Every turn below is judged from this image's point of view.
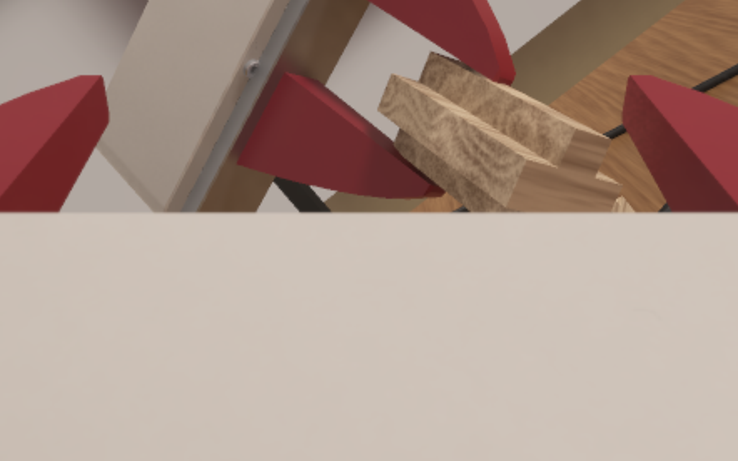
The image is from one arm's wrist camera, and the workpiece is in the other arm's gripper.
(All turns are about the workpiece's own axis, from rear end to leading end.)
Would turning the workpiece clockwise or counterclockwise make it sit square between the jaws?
Clockwise

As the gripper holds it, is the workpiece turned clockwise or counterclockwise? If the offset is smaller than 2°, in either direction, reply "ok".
Counterclockwise
